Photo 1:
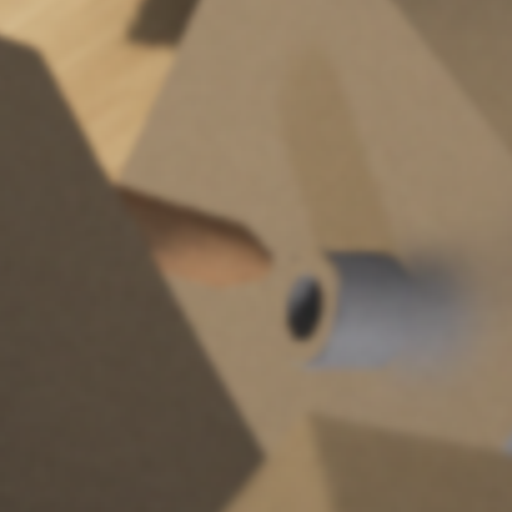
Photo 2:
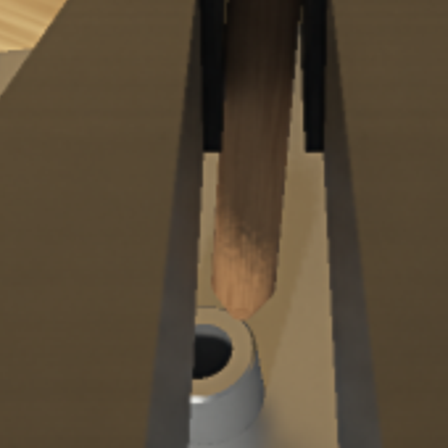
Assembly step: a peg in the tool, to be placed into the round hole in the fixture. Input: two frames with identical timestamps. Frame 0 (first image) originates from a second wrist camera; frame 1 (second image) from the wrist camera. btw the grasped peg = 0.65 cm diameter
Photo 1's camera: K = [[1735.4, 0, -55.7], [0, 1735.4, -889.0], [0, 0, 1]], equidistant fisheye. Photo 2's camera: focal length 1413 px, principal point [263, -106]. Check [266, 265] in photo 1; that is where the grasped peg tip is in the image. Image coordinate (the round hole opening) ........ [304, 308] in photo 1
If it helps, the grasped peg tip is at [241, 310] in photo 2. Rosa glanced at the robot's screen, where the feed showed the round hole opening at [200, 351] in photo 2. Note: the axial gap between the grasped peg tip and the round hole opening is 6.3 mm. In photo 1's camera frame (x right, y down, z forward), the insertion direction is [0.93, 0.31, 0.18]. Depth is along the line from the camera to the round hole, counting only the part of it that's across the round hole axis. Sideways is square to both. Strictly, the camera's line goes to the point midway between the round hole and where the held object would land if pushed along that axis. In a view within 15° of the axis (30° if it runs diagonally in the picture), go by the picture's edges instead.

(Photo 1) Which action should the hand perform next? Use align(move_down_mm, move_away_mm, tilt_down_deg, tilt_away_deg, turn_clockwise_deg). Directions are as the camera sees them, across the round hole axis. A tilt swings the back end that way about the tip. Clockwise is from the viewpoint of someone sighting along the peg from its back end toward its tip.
align(3.9, 3.2, 11, 2, 0)
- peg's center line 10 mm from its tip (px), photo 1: [171, 237]
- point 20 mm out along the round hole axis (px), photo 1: [106, 294]
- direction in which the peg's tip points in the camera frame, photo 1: [0.88, 0.47, 0.08]
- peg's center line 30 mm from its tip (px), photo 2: [258, 77]
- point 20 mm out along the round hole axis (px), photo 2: [172, 225]
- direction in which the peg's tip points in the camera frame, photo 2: [-0.06, 0.86, 0.51]
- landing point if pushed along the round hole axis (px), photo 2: [248, 348]
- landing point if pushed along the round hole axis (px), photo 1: [326, 269]
